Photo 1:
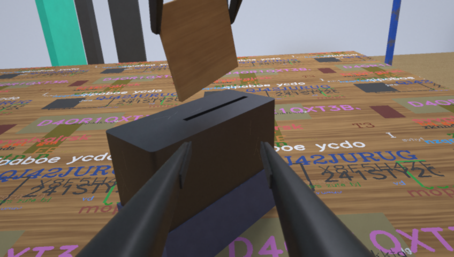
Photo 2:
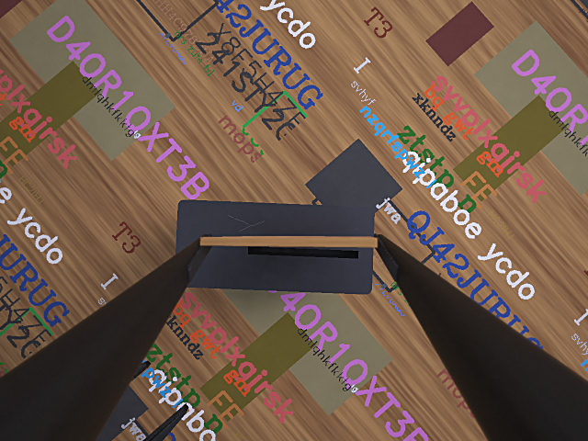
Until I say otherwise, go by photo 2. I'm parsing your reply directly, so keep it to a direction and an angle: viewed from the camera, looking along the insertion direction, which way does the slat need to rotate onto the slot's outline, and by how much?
clockwise 2°
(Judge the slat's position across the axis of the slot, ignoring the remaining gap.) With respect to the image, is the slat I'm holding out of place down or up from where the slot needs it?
up
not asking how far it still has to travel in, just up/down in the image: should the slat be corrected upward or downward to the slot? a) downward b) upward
a
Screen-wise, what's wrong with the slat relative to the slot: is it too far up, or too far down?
It's too far up on the screen.
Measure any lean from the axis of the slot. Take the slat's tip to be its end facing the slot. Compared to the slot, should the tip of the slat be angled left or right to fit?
Left.
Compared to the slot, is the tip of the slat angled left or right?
Right.
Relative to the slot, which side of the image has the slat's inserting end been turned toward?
Right
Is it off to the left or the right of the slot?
right
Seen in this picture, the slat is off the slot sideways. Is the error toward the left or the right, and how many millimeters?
Toward the right, 3.1 mm
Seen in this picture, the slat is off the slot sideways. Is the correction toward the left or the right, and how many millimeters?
Toward the left, 3.1 mm
